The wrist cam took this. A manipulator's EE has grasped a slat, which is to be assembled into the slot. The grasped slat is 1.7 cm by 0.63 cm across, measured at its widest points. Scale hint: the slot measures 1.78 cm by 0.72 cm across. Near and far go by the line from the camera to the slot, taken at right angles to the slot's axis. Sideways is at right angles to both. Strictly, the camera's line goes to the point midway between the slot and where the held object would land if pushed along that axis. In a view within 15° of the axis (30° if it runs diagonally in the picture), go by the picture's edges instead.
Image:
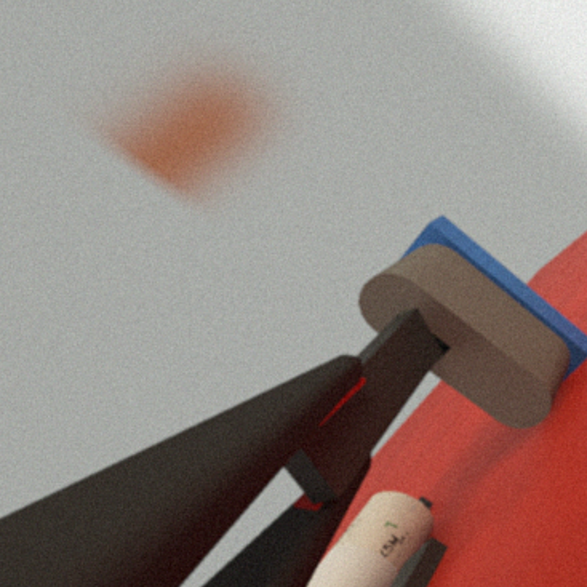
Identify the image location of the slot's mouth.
[422, 337]

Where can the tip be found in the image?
[421, 333]

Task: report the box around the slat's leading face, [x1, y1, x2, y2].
[398, 307, 442, 357]

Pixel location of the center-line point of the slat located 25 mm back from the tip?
[390, 370]

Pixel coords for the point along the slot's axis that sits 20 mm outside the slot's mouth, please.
[392, 365]

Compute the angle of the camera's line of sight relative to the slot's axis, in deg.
35

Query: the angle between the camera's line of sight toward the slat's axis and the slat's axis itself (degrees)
32

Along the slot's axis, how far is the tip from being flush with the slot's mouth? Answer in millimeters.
1 mm

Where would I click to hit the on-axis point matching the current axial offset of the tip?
[421, 338]

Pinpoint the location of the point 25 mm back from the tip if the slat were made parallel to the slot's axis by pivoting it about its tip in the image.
[383, 369]

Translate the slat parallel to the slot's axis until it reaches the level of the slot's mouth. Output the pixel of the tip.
[422, 332]

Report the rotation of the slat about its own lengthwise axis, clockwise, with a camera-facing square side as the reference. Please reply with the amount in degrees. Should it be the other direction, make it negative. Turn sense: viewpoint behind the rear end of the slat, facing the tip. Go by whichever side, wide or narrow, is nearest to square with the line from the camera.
29

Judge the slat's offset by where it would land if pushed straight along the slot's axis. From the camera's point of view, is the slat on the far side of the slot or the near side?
The near side

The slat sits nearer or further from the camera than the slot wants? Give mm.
Nearer, 1 mm.

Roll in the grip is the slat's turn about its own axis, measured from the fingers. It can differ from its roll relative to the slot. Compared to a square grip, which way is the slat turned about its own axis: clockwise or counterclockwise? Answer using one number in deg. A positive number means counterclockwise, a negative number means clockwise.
26

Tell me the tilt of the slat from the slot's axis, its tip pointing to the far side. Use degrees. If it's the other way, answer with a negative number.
3

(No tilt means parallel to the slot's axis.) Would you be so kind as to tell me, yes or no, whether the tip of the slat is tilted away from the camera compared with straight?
Yes

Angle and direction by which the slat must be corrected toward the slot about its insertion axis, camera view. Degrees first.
28° counterclockwise

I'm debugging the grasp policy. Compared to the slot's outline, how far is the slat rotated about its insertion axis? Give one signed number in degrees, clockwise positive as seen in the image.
28°

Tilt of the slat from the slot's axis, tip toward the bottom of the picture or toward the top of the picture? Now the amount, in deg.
3° up

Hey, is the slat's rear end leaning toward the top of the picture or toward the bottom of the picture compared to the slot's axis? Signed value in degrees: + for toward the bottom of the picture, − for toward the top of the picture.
3
